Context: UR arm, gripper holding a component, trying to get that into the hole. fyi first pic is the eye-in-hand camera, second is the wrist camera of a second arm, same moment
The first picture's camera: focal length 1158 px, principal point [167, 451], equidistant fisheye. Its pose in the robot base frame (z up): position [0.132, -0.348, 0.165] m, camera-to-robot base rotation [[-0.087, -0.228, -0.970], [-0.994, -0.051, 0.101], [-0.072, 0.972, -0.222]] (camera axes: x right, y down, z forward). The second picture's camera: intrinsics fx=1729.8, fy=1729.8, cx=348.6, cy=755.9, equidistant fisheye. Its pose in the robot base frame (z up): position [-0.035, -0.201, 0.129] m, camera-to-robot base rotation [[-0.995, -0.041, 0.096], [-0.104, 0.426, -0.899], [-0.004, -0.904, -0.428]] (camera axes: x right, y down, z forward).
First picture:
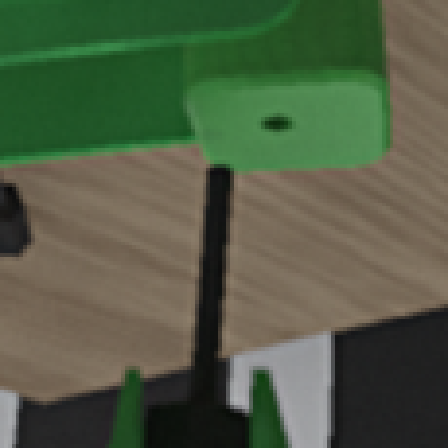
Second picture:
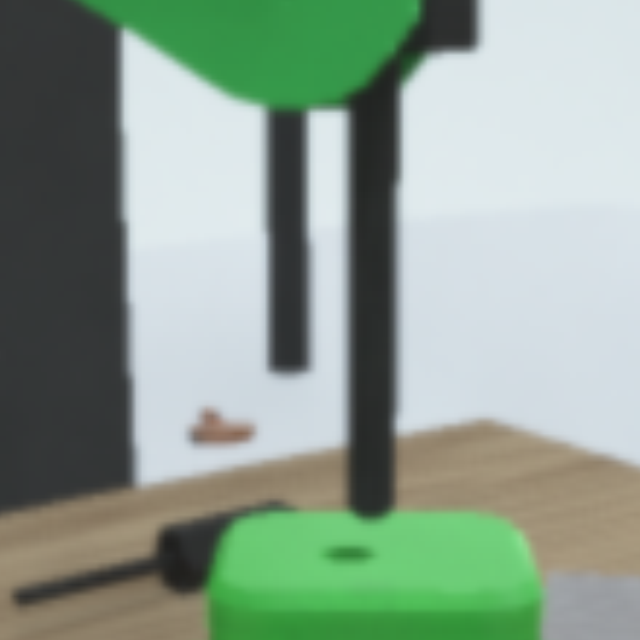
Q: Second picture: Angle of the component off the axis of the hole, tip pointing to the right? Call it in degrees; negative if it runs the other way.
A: 0
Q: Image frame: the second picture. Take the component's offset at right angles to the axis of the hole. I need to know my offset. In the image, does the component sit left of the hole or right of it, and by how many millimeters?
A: Right of it, 2 mm
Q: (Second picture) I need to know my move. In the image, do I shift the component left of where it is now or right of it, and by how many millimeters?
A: Left of it, 2 mm
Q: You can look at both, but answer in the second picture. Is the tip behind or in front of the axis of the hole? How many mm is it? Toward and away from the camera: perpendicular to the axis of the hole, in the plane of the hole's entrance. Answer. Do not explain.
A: In front, 9 mm
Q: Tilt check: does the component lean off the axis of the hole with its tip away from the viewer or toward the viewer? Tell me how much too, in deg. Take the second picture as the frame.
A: Away, 4 degrees
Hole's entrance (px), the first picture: [277, 123]
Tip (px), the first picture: [220, 167]
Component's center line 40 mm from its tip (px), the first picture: [200, 427]
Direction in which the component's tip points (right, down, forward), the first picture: [0.08, -0.97, 0.21]
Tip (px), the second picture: [370, 515]
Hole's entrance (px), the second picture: [348, 554]
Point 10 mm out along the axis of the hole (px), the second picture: [348, 443]
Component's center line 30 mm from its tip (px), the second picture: [373, 151]
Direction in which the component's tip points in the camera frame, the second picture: [0.00, 0.90, 0.44]
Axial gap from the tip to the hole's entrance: 6 mm
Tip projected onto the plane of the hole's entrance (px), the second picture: [370, 582]
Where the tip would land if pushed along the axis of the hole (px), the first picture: [220, 133]
